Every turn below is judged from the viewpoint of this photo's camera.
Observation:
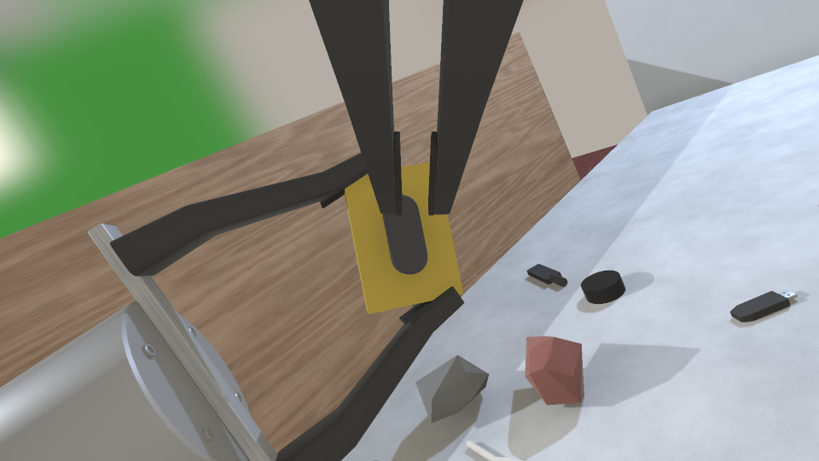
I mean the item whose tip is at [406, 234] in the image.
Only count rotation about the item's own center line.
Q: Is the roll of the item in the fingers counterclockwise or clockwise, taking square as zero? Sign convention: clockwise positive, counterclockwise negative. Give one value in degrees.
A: 23.7
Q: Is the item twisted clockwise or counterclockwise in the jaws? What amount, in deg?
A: 23.7 degrees clockwise
